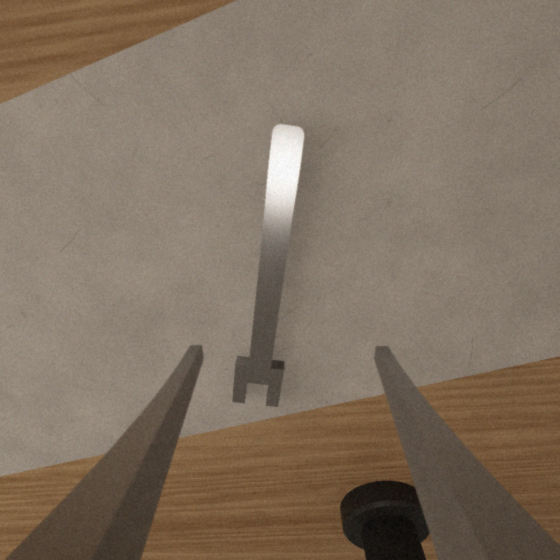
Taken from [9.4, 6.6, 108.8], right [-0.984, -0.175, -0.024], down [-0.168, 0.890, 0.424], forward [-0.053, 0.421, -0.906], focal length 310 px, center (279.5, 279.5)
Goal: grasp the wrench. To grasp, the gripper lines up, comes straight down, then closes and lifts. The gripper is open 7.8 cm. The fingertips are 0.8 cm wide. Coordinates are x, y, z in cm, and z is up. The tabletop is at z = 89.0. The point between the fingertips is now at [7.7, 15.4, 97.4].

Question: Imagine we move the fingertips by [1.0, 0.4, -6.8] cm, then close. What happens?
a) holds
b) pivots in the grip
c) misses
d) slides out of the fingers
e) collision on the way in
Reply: c
